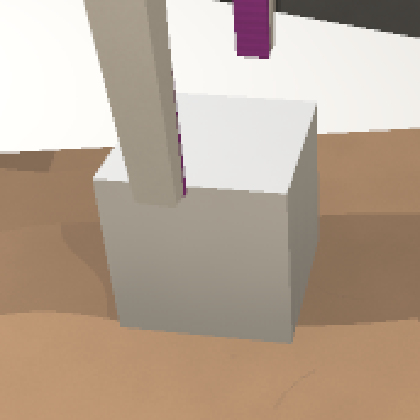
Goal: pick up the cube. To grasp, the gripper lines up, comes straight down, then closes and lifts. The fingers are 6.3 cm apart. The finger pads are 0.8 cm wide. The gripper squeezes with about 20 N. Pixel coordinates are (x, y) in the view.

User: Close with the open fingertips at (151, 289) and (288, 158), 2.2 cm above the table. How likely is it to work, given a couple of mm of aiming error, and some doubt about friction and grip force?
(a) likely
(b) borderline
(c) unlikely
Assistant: a
